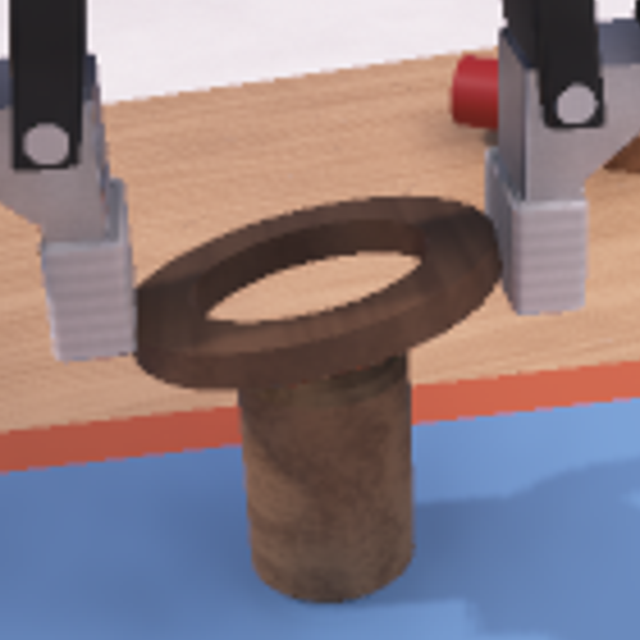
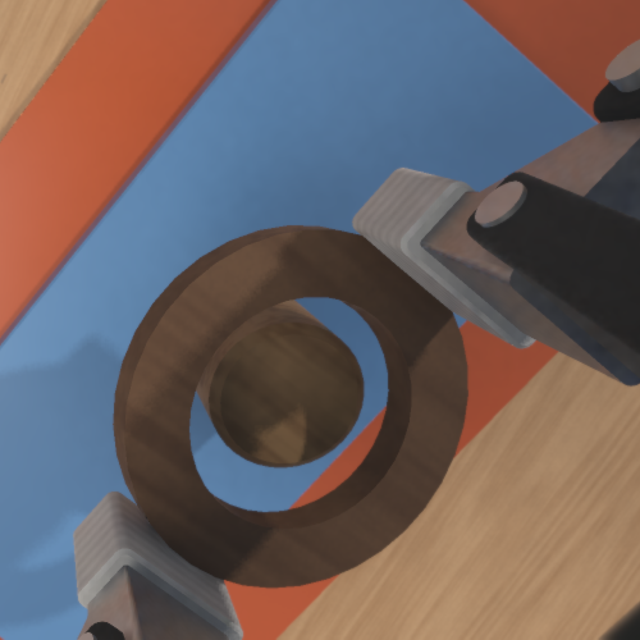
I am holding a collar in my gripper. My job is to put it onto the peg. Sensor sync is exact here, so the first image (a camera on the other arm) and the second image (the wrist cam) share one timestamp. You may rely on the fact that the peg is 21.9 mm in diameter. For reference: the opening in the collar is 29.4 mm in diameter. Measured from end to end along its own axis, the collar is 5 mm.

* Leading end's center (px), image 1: [319, 303]
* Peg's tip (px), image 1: [322, 353]
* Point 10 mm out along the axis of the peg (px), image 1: [318, 283]
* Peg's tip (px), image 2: [289, 400]
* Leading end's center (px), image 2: [284, 403]
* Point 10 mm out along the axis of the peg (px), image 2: [312, 429]
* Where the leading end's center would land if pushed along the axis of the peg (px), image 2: [263, 375]
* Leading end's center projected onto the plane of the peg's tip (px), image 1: [323, 374]
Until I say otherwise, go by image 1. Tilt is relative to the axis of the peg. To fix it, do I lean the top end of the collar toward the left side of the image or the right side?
Right side
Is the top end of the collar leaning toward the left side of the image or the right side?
Left side
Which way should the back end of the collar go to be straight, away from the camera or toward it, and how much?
Toward the camera, 6.6 degrees.
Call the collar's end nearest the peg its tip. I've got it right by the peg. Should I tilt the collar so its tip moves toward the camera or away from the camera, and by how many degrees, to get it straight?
Tip away from the camera, 6.6°
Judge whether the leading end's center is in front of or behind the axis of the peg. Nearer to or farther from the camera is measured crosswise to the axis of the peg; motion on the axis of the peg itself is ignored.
In front
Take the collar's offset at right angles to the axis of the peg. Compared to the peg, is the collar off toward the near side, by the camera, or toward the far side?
Toward the near side, 5 mm.
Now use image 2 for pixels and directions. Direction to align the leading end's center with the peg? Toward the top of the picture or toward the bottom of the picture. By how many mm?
Down, 4 mm
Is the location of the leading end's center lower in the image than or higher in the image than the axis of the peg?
Higher
